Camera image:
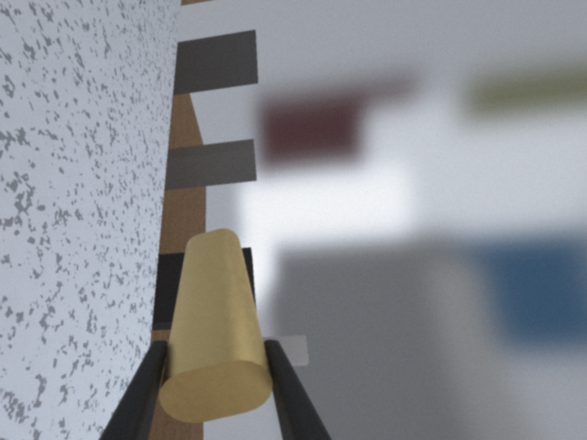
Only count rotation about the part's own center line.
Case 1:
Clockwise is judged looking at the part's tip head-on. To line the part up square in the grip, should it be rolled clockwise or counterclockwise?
counterclockwise

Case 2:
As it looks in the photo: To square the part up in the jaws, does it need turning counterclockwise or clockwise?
clockwise
